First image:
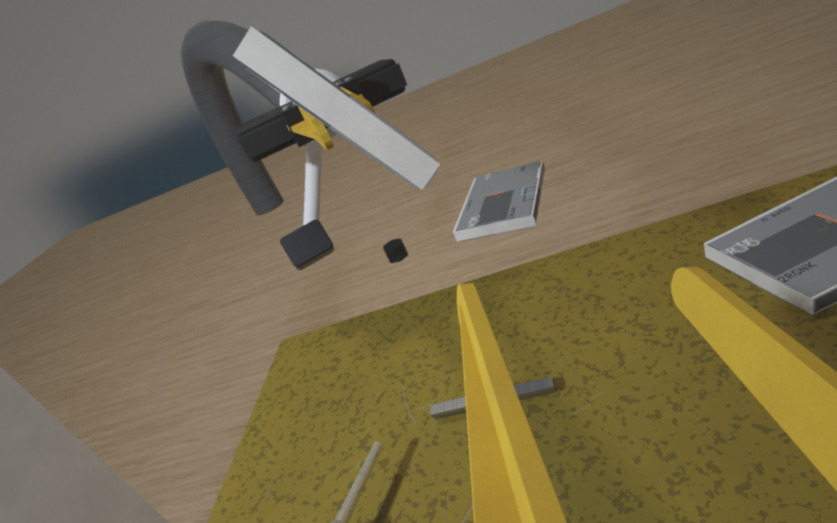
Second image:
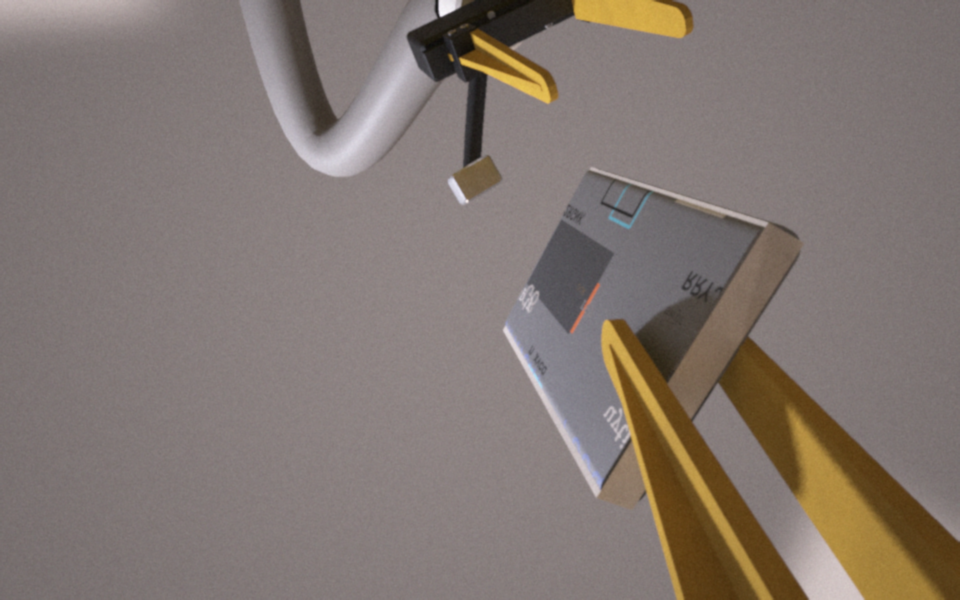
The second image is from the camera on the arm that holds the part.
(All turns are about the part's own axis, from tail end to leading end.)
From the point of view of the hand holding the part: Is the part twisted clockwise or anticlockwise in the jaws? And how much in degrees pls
30 deg clockwise
